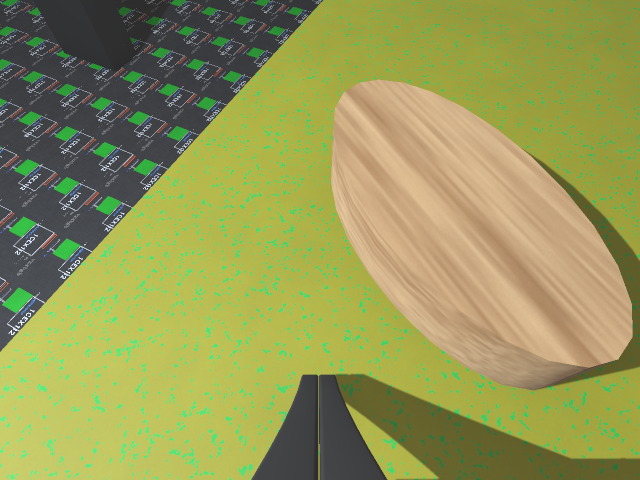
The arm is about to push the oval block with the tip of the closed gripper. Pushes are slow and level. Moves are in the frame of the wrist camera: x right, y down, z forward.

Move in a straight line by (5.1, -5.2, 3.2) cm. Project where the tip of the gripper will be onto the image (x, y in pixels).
(423, 251)

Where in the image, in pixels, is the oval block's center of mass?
(446, 216)

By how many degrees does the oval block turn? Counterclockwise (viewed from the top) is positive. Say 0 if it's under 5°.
0

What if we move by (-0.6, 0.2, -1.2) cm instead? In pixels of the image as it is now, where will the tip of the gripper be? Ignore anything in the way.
(302, 398)

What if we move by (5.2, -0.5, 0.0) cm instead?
(446, 368)

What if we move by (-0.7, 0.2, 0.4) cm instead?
(301, 381)

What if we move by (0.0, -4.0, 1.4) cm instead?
(318, 277)
